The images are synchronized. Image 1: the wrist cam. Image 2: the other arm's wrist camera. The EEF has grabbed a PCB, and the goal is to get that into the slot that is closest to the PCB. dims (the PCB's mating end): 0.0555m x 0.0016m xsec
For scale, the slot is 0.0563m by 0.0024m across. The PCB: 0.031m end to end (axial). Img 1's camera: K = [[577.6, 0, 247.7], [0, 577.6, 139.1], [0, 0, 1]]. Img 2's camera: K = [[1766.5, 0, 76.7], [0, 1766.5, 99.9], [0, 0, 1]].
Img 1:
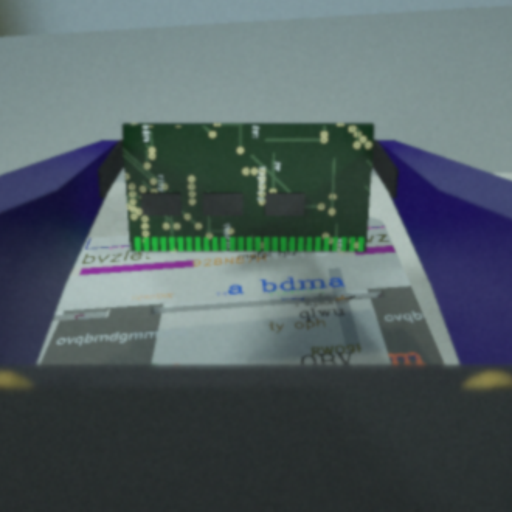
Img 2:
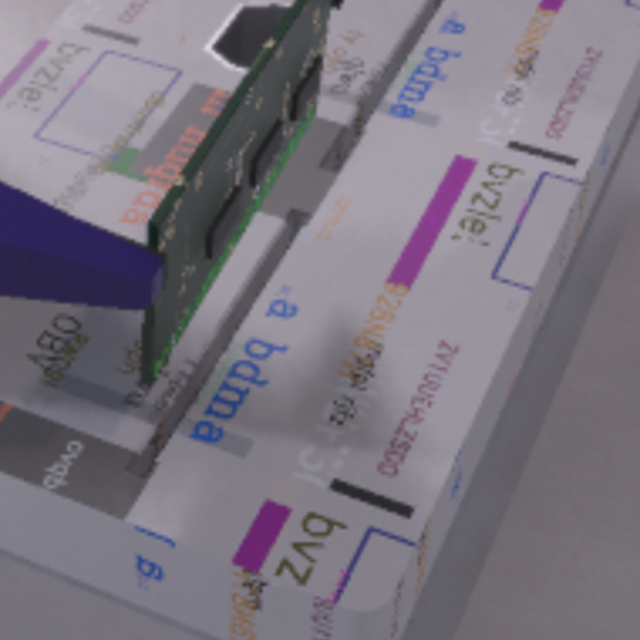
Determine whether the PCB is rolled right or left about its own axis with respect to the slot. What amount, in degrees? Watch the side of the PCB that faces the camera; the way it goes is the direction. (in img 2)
0°

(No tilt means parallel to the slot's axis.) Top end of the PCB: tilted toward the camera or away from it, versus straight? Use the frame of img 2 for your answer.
Toward

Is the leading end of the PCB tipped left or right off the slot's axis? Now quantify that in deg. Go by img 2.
Left, 3°

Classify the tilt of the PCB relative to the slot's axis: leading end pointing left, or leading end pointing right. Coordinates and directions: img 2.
Left

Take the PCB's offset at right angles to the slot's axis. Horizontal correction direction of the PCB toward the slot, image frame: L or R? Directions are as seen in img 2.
L

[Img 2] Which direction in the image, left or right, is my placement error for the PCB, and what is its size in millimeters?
Right, 1.0 mm

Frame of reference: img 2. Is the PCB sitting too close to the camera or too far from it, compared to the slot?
Too far

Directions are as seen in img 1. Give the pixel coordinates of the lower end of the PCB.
[248, 251]

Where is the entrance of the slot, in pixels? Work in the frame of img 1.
[266, 301]

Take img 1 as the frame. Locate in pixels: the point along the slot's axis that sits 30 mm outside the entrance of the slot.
[257, 192]

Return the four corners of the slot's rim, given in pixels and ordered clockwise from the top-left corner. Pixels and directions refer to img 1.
[154, 306], [380, 290], [382, 296], [152, 312]

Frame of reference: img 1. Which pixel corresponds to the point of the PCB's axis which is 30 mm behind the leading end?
[248, 128]

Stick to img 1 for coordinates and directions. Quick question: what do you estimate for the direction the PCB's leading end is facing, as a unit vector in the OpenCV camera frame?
[0.00, 0.96, 0.29]

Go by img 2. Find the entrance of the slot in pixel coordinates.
[225, 332]

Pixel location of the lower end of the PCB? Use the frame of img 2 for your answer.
[234, 239]

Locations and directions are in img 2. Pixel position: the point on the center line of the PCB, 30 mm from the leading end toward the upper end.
[249, 83]

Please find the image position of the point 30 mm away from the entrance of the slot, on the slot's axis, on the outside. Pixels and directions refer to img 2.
[227, 170]

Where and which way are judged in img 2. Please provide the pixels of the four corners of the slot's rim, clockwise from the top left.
[293, 211], [307, 215], [145, 475], [128, 469]

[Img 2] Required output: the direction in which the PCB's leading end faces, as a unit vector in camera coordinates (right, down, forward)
[0.00, 0.71, 0.70]

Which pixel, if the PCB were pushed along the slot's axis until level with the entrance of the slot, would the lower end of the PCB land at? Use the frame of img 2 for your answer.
[232, 317]

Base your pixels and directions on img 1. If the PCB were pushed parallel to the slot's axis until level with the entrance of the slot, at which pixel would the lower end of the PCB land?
[253, 303]
